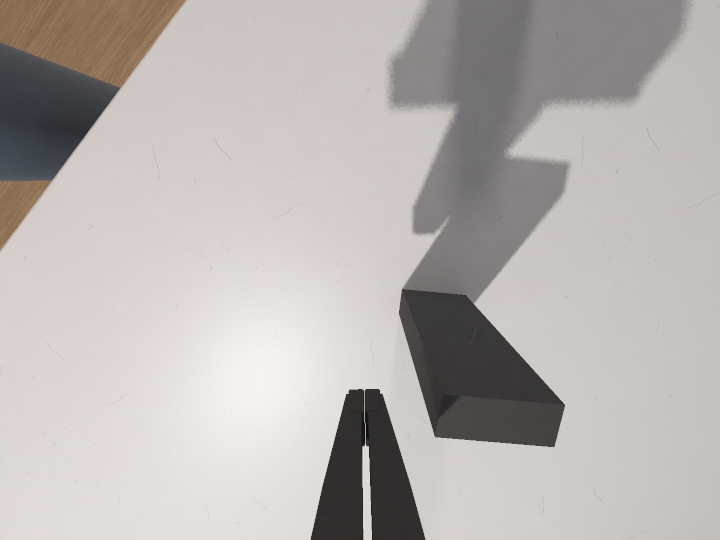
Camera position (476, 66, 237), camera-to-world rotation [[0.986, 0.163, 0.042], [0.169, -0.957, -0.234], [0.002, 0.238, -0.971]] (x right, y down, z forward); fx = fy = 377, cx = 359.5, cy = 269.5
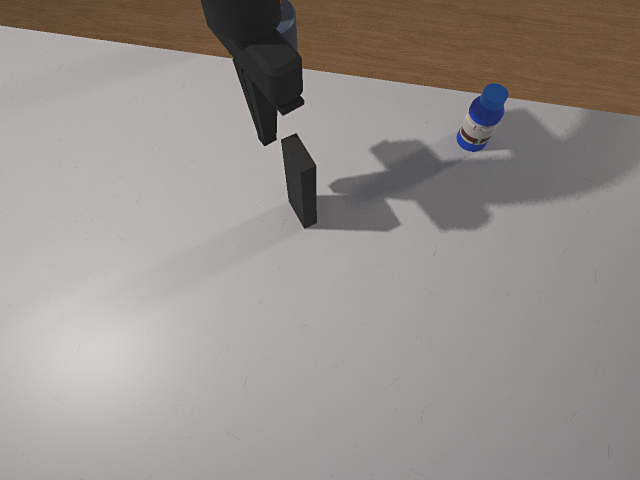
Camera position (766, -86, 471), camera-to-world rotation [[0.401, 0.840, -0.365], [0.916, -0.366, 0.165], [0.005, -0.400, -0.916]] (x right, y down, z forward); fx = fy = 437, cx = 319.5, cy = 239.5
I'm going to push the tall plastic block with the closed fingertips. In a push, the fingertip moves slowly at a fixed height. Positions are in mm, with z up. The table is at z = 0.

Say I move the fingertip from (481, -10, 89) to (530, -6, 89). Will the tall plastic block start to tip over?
Yes
